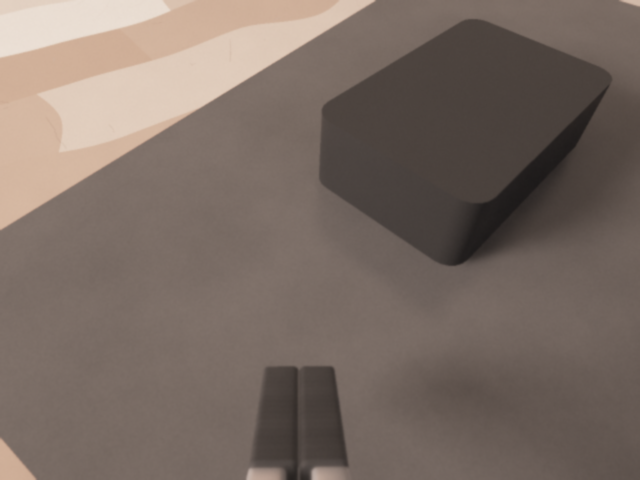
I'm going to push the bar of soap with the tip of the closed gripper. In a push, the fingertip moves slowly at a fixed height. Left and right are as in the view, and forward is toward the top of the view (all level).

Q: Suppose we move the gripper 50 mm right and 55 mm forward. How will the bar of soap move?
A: It slides, and turns counterclockwise by about 10° (seen from above).

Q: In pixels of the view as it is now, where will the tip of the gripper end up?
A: (489, 192)

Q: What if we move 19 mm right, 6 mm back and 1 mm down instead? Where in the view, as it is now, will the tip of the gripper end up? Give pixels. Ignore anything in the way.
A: (400, 419)

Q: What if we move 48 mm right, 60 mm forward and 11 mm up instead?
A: (488, 148)

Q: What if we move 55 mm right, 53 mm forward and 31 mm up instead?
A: (556, 99)

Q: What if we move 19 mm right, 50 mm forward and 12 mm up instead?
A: (381, 169)
